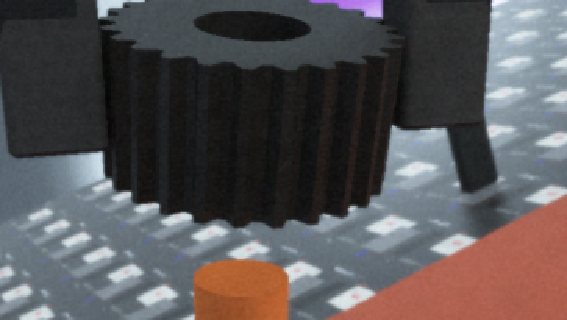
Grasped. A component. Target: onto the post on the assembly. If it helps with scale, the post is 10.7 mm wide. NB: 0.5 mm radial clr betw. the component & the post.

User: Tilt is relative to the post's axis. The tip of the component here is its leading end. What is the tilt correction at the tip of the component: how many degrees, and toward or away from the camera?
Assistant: 5.6° toward the camera
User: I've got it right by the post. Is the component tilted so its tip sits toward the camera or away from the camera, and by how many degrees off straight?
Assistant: Tip away from the camera, 5.6°
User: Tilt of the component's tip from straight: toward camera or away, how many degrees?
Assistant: Away, 5.6°
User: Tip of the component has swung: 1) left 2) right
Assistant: 1
